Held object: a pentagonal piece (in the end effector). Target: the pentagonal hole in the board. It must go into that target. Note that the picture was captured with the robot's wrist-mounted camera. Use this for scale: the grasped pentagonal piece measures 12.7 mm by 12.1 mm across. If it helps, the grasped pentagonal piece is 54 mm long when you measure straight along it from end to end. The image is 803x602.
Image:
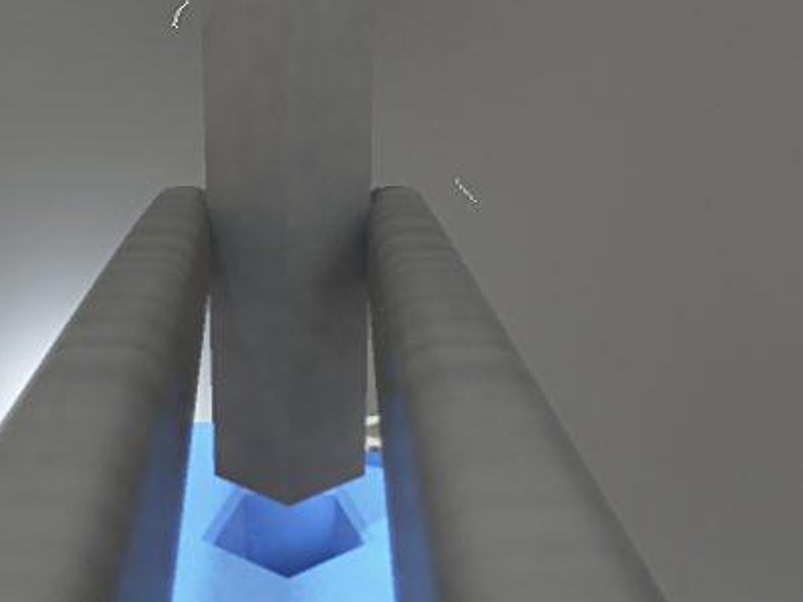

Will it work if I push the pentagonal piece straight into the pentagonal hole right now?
Yes. It's lined up and straight, so push it straight in.
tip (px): (289, 462)
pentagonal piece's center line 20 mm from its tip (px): (288, 245)
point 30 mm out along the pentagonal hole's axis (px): (287, 199)
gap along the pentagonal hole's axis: 6.1 mm
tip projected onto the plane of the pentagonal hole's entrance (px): (289, 523)
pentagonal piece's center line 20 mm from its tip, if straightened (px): (288, 245)
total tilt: 0 deg
